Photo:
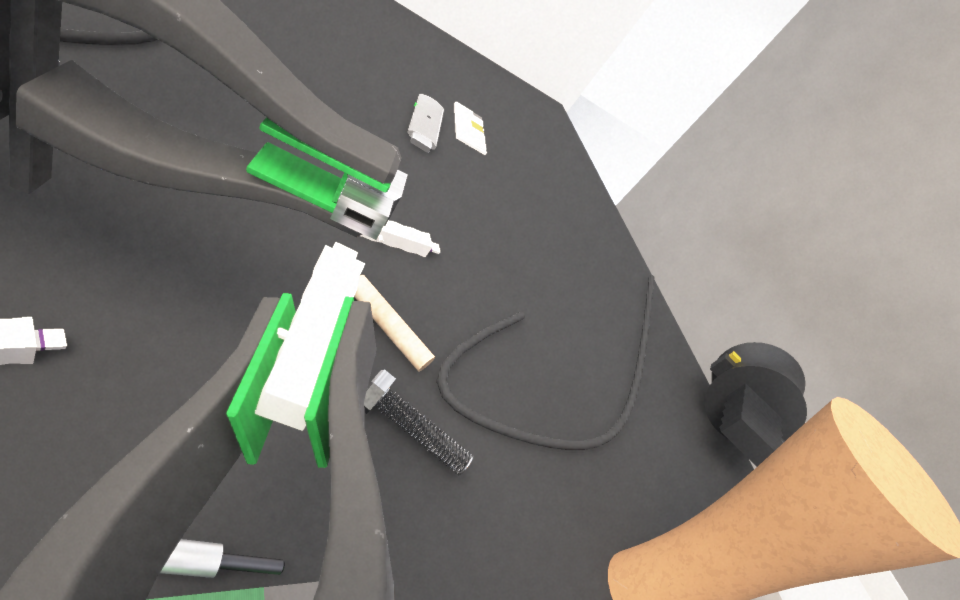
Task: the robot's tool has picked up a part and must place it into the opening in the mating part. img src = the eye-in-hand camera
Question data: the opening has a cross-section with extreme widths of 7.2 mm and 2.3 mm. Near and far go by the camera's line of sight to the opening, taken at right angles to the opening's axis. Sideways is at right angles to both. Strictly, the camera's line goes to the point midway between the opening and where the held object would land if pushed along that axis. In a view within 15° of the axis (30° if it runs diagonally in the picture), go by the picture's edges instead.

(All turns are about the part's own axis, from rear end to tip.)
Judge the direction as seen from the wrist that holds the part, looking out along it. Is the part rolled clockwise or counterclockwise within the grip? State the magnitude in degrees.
clockwise, 29 deg

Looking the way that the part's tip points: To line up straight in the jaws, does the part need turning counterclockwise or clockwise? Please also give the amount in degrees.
counterclockwise, 29 deg

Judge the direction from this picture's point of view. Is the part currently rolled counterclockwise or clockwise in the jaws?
clockwise

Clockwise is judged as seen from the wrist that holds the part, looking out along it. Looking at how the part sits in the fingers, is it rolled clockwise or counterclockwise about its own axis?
clockwise
